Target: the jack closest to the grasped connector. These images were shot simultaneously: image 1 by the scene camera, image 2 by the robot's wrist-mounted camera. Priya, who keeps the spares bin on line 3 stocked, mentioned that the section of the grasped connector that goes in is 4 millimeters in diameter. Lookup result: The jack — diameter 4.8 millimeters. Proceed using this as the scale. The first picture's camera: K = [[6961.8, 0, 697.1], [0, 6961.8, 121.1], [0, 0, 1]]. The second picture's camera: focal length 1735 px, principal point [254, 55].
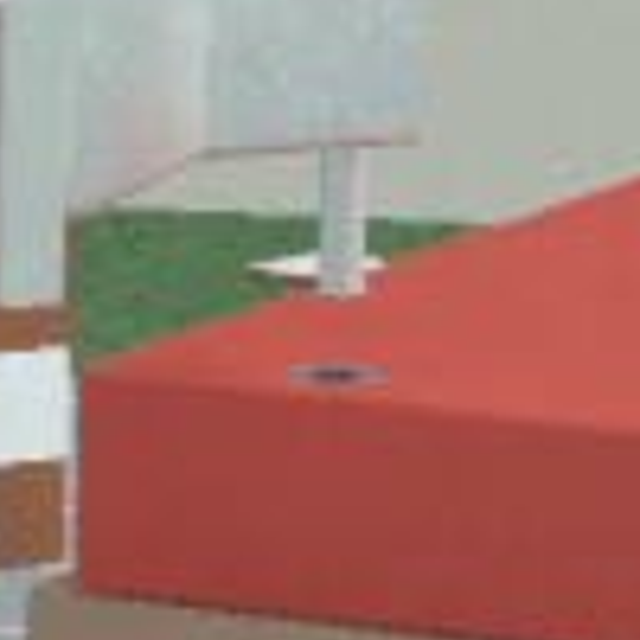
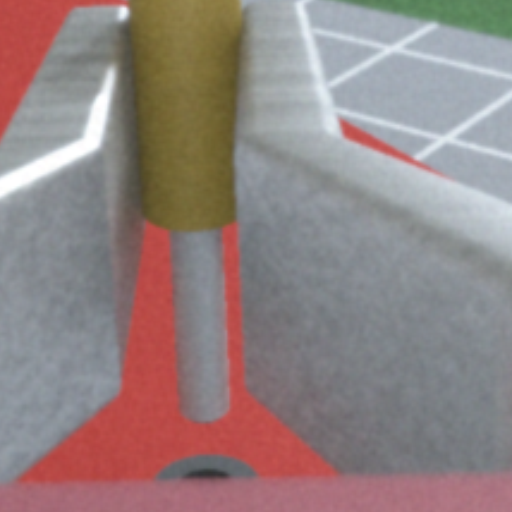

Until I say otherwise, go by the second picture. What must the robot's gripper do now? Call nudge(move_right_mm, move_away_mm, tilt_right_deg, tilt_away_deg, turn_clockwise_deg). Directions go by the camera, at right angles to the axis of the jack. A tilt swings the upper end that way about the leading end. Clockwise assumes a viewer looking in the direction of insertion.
nudge(-0.2, -0.2, 0, 0, 0)
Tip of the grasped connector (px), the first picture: [340, 299]
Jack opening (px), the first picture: [334, 375]
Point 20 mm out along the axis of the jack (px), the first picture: [341, 145]
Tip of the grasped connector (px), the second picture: [204, 413]
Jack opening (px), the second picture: [205, 487]
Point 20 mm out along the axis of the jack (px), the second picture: [194, 264]
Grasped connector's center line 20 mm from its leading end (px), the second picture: [193, 182]
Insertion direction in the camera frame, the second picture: [0.03, 0.93, 0.37]
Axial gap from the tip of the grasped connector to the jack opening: 7 mm
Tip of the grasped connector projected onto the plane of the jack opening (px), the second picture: [208, 485]
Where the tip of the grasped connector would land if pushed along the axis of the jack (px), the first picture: [337, 375]

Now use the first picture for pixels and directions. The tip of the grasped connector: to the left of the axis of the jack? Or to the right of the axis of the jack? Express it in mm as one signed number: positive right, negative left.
0

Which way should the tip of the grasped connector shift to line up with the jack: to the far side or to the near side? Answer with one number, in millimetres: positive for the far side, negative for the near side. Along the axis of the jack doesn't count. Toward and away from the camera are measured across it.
0
